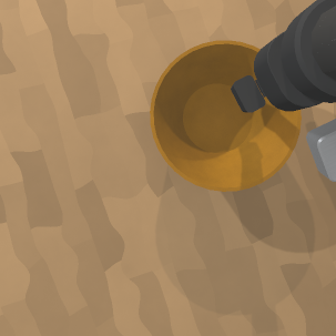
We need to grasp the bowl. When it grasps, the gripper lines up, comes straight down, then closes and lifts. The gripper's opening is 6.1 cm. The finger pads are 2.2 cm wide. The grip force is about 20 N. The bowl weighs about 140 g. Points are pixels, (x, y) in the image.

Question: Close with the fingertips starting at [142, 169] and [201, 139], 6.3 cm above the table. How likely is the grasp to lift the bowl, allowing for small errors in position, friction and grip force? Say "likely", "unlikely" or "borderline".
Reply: unlikely
